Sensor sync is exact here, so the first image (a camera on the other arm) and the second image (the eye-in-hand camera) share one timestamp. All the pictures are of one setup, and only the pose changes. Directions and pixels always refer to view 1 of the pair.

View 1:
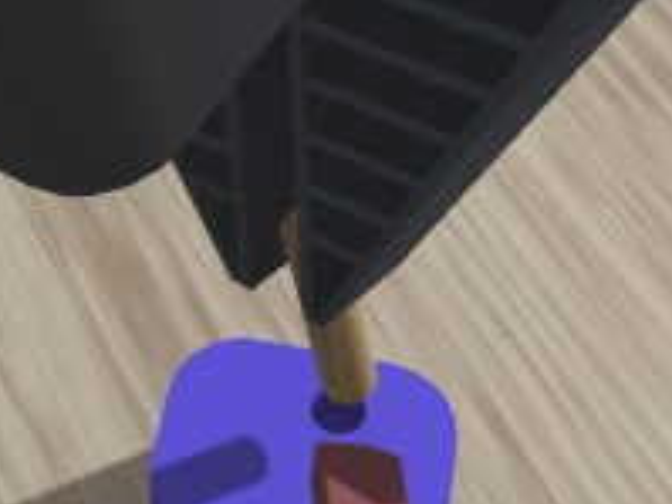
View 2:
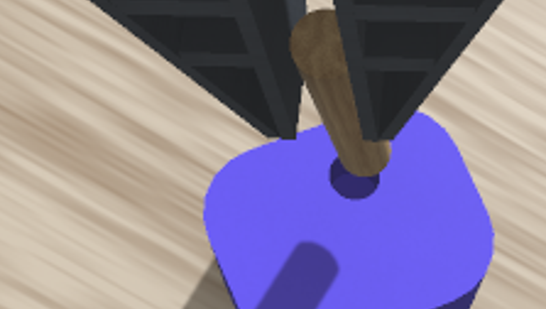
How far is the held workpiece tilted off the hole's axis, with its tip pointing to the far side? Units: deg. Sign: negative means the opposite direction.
3.8
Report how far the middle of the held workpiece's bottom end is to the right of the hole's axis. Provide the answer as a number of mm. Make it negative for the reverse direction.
0.9
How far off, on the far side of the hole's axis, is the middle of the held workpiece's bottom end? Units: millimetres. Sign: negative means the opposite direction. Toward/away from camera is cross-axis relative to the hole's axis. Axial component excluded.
-1.1
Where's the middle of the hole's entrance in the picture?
(338, 410)
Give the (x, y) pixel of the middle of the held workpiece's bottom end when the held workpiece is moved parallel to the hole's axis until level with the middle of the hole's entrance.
(344, 417)

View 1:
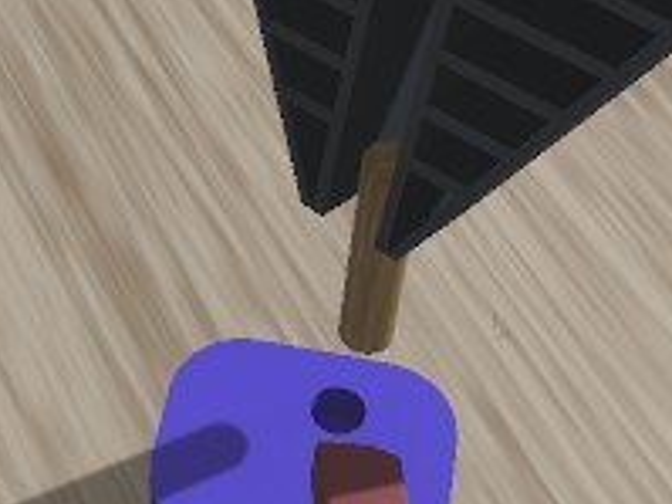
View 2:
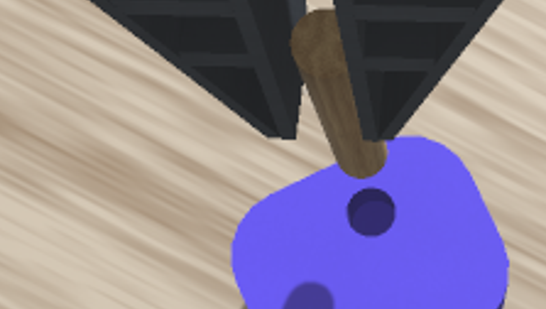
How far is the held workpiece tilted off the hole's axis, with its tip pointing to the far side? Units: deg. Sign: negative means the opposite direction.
0.0
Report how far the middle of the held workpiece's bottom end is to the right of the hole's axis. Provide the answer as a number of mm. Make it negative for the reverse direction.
2.3
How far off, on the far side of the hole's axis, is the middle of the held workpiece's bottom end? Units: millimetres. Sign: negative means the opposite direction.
4.3
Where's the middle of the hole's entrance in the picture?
(338, 410)
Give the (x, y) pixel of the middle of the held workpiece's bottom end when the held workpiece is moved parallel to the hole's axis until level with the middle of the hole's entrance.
(357, 387)

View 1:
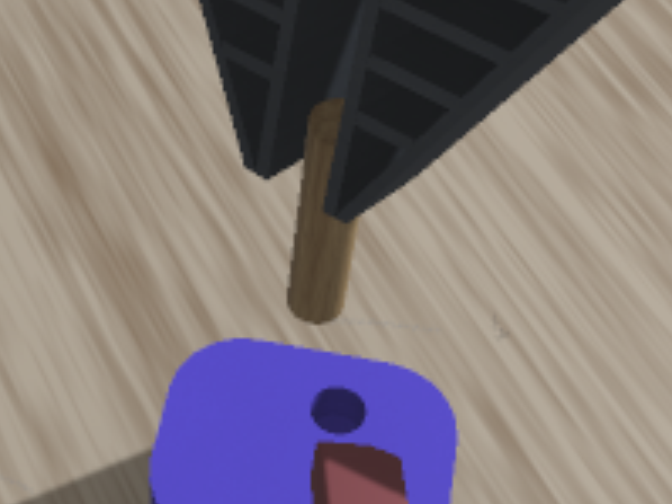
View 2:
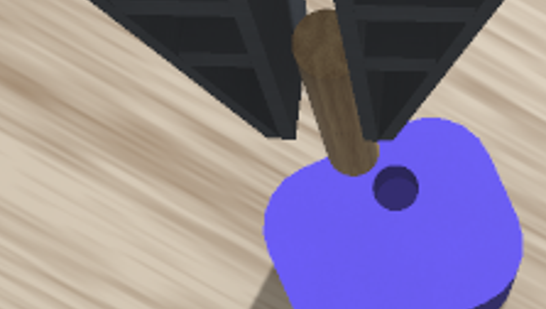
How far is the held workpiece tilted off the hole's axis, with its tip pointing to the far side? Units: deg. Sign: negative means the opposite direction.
0.9
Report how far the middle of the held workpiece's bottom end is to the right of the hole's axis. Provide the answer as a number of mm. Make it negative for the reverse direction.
-4.7
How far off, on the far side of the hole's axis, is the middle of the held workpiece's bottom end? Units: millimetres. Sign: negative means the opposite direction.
0.8
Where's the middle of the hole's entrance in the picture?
(338, 410)
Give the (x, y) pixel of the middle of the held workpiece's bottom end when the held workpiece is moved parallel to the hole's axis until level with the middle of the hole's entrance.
(305, 401)
